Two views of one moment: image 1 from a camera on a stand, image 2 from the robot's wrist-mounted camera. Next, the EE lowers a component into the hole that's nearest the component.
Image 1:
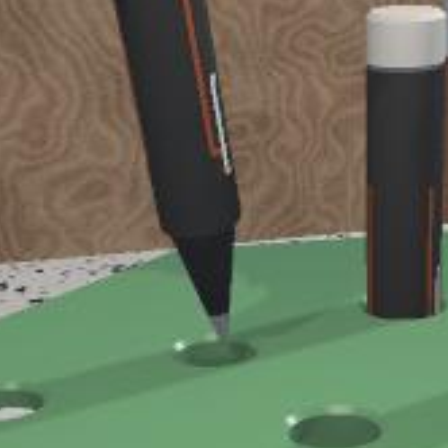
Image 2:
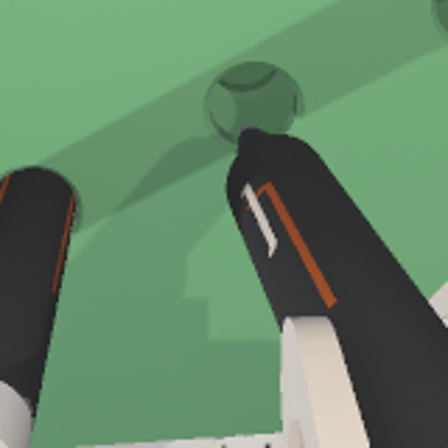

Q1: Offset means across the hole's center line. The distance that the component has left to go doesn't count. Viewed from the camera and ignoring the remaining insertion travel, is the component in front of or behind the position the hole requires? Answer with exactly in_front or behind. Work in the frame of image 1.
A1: behind
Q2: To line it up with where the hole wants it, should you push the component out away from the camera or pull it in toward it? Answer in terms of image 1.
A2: Pull in
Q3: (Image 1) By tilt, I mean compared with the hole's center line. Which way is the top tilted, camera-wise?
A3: Toward the camera.
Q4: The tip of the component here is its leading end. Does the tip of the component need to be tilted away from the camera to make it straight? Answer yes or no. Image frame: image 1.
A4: no
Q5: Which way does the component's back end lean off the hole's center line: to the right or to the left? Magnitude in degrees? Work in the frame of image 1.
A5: left, 6°
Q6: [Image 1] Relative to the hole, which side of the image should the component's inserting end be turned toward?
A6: Left
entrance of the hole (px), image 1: (215, 349)
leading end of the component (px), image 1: (223, 338)
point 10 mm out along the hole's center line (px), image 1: (212, 295)
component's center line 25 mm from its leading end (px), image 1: (199, 209)
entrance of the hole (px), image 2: (253, 109)
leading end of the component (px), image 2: (244, 127)
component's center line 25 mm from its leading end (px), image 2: (279, 190)
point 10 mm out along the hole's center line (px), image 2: (259, 138)
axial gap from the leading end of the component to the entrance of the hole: 0.9 mm
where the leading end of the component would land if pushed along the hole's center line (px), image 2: (244, 125)
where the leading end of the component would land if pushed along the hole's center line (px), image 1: (223, 343)
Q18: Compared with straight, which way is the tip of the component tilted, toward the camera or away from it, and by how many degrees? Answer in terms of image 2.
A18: Away from the camera, 6°
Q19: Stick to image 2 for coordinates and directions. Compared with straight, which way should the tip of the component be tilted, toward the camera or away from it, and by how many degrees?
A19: Toward the camera, 6°
